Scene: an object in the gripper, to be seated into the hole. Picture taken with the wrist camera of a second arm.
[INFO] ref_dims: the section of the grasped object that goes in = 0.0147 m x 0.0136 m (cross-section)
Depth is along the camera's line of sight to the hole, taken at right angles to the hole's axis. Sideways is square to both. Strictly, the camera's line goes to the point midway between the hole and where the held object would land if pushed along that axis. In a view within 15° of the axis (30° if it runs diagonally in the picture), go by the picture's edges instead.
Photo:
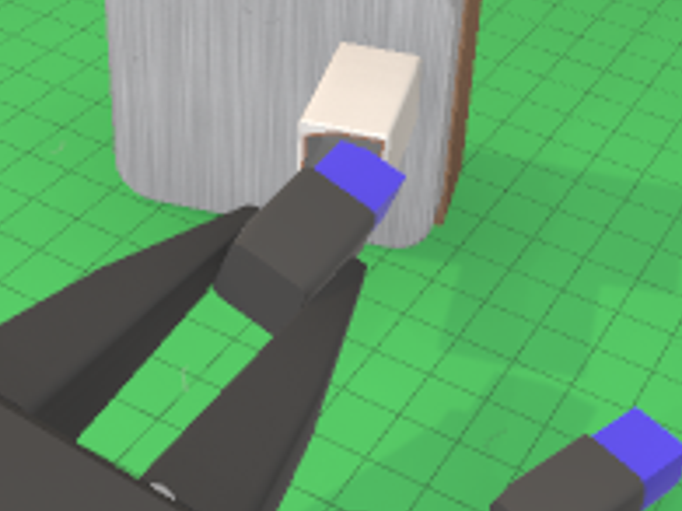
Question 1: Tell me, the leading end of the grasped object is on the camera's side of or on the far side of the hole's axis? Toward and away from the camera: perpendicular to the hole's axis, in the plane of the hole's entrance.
camera's side
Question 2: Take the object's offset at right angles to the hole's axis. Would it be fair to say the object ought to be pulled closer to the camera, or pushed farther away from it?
pushed
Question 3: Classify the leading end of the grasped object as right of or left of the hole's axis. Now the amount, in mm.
right, 5 mm
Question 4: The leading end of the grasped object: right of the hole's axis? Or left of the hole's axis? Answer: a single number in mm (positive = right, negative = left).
5
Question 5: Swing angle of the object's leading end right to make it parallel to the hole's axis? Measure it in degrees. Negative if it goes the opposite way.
-14
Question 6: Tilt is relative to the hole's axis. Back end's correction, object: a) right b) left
a
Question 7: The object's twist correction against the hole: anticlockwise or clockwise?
The twist correction is anticlockwise.
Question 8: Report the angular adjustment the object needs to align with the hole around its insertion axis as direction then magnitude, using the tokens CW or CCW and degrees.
CCW 19
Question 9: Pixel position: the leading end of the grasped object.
(364, 176)
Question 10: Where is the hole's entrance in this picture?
(341, 164)
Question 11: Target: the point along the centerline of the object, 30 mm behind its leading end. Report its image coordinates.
(284, 263)
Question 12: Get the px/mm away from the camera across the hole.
3.9
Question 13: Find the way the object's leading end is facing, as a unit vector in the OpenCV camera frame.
[0.46, -0.49, 0.74]
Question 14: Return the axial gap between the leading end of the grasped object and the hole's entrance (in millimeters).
5 mm
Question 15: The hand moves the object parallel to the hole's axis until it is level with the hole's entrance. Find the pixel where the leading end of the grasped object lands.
(370, 162)
